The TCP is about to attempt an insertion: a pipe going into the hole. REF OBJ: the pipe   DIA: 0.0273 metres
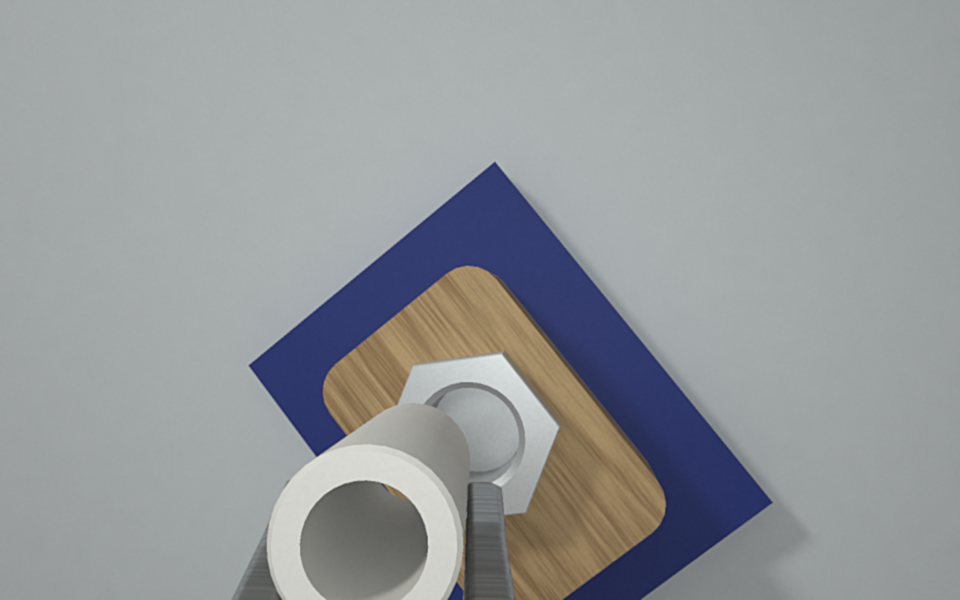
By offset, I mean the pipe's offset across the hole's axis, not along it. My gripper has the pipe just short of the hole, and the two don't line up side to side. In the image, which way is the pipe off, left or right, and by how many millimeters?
Left, 8 mm

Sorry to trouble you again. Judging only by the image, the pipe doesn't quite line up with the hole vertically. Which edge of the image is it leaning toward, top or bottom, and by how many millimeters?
Top, 2 mm

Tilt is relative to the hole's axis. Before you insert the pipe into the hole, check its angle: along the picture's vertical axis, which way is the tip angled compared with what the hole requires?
Down

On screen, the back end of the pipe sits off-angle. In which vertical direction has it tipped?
Up

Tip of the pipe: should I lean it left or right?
Right.
